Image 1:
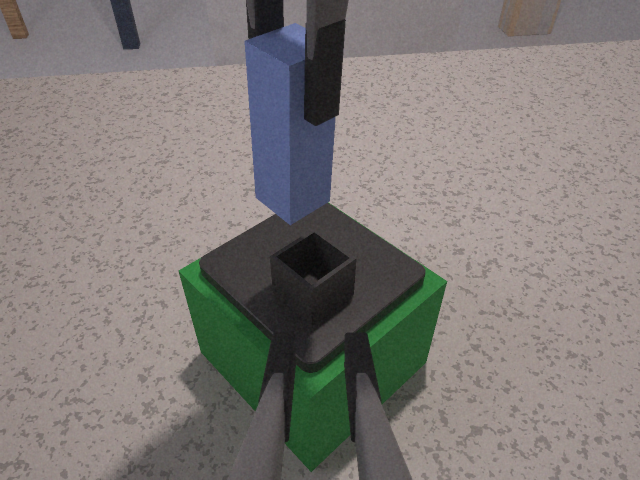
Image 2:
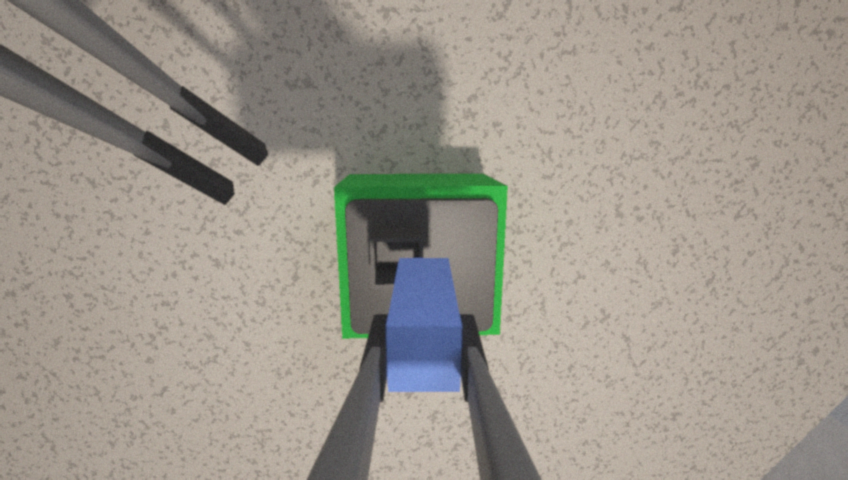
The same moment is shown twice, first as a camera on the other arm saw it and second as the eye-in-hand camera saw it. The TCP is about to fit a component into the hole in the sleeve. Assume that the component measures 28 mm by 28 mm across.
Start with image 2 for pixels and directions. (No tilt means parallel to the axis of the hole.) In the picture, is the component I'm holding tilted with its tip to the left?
No
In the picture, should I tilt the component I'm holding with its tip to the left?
Yes
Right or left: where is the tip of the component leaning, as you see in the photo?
right
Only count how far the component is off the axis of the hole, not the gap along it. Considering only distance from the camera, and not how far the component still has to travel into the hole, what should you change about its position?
Move it closer to the camera
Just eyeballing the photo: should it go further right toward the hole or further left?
It should go further left.
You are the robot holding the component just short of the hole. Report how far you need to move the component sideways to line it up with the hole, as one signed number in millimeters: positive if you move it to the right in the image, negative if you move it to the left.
-16 mm
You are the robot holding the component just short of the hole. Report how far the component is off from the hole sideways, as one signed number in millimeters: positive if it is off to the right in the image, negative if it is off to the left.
+16 mm
